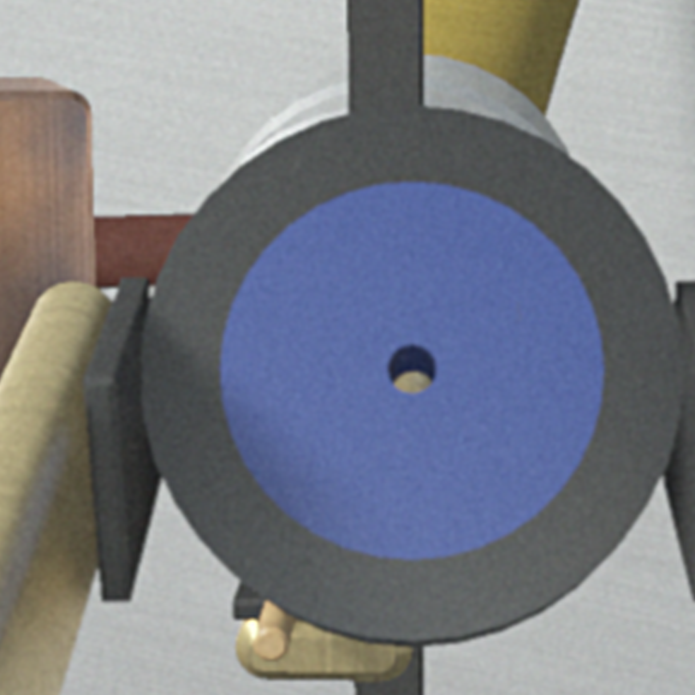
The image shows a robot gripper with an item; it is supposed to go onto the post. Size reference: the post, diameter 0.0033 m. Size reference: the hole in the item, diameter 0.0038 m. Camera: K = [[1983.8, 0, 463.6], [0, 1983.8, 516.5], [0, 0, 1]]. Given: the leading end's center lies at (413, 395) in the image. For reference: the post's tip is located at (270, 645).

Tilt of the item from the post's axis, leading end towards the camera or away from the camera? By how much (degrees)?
Away, 24 degrees
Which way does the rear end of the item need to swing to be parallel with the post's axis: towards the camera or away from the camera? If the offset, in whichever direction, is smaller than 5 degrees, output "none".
Away
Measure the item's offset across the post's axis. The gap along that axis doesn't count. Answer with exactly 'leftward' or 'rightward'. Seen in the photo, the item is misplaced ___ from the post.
rightward
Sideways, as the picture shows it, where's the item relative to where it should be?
Too far right
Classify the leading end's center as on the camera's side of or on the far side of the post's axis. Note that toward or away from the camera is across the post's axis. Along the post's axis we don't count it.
Camera's side
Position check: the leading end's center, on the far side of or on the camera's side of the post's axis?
Camera's side
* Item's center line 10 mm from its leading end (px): (412, 372)
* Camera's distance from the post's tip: 18.3 cm
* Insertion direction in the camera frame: [0.02, -0.30, 0.96]
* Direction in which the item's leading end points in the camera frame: [-0.01, 0.12, 0.99]
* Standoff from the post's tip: 11.6 mm
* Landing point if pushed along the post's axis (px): (419, 364)
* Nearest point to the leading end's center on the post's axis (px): (255, 694)
